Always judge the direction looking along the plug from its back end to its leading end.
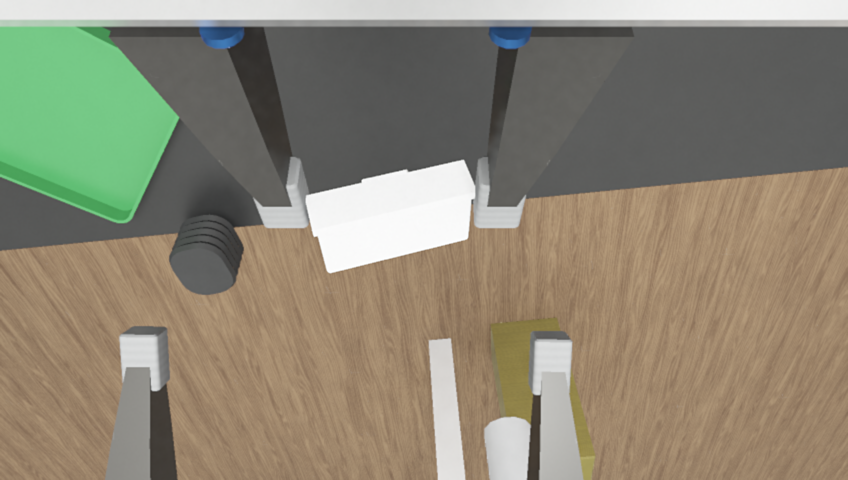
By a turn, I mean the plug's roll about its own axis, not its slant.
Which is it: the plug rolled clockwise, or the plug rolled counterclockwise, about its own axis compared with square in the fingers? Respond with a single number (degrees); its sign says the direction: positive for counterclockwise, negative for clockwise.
16.2
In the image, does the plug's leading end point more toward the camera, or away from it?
away
